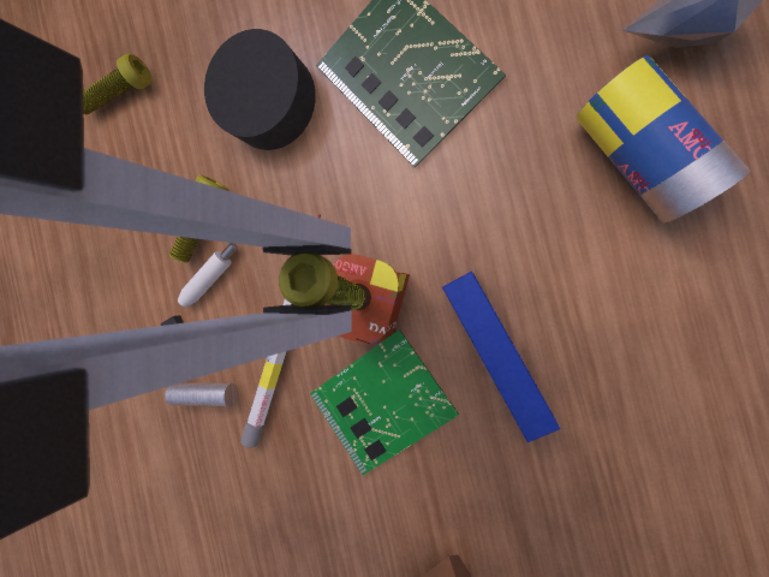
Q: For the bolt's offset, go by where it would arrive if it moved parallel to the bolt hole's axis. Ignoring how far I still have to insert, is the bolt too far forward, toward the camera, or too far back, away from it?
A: It's too far forward.

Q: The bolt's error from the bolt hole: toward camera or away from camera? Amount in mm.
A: Toward camera, 1.1 mm.

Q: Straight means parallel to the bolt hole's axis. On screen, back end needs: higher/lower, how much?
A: Lower, 10°

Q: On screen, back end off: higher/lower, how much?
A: Higher, 10°
